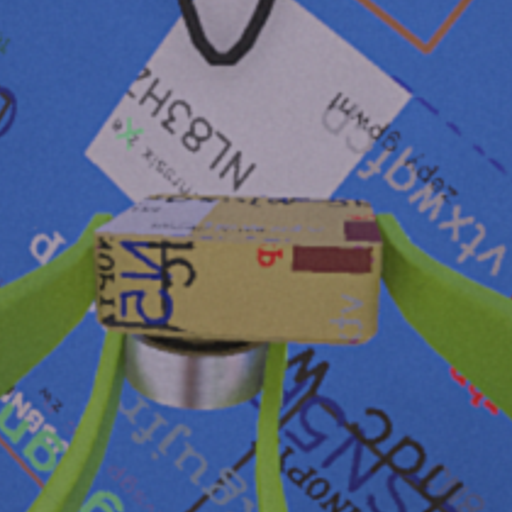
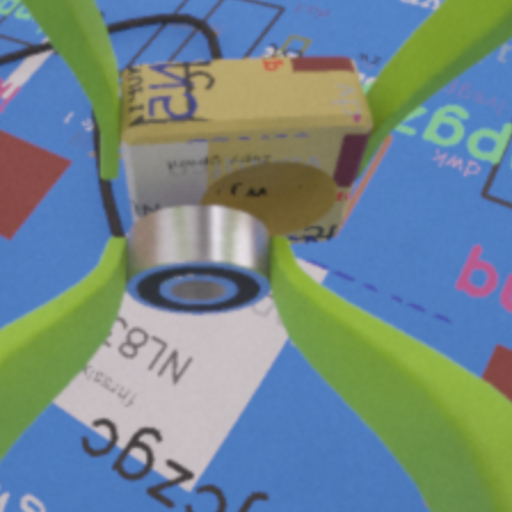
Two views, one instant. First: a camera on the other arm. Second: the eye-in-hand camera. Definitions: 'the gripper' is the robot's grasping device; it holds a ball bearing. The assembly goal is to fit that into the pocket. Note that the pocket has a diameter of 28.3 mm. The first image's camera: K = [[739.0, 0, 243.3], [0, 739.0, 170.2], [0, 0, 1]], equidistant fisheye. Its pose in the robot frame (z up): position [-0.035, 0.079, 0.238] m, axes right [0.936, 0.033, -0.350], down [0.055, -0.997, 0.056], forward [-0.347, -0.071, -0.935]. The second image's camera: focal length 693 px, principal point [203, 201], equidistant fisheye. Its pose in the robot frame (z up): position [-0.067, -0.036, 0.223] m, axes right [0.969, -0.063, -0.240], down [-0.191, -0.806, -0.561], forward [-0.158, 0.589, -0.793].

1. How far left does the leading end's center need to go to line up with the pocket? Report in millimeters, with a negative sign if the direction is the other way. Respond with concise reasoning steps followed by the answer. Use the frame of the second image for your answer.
Leading end at [198, 239], pocket at [269, 202]
Gap along the axis ≈ 6.7 mm
Pushed straight in, it lands at [195, 210]
Its miss has a component of 73.8 px left
Scale that way ≈ 4.95 px/mm
Offset = 73.8 / 4.95 = 14.9 mm
=> -14.9
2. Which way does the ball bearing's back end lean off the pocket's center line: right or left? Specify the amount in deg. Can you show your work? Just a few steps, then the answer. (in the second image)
Leading end at [198, 239]
10 mm back along its center line: [198, 286]
If it were straight, that would be at [202, 284]
The difference has a component of 4.1 px left
At about 5.25 px/mm, that's 4.1 / 5.25 = 0.8 mm
Its back end leans asin(0.8 / 10) = 5° that way, so its leading end points right
=> 5° left
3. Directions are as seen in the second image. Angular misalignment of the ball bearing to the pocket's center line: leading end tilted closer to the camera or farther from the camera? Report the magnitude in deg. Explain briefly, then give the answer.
If it were straight, the ball bearing would be seen about 60° from end-on
It's seen about 64° from end-on
Its back end leans 64 - 60 = 4° farther from the camera, so its leading end points closer to the camera
=> 4° closer
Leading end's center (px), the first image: [198, 325]
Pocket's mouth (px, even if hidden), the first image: [275, 297]
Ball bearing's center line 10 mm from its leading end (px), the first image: [195, 371]
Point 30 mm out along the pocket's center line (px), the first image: [271, 439]
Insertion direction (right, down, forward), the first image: [0.01, -0.99, -0.12]
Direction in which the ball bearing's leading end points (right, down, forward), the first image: [0.08, -0.98, -0.20]
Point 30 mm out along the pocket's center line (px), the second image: [289, 341]
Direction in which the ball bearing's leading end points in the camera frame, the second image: [0.00, -0.87, 0.49]
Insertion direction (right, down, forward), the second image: [-0.08, -0.84, 0.54]
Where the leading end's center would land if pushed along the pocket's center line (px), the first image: [198, 292]
